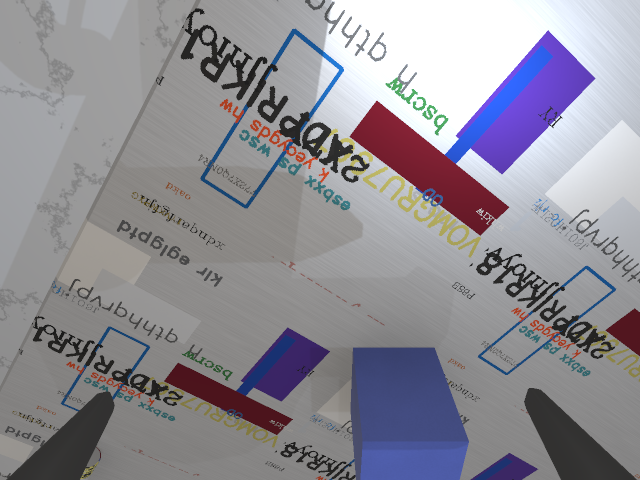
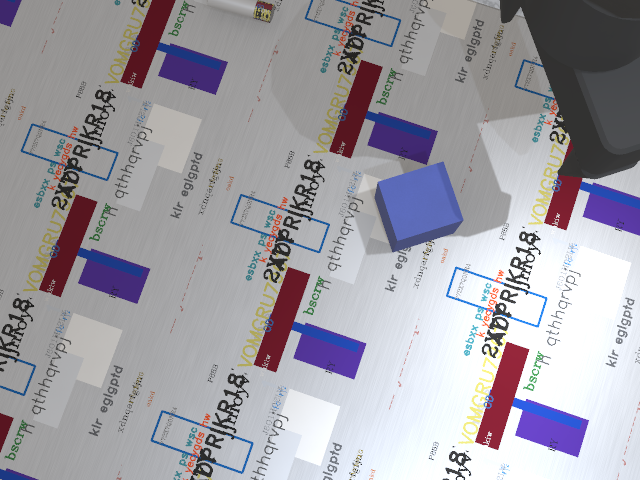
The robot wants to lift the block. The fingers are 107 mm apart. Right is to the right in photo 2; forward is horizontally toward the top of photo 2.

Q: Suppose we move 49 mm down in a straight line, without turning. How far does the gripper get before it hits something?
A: All the way
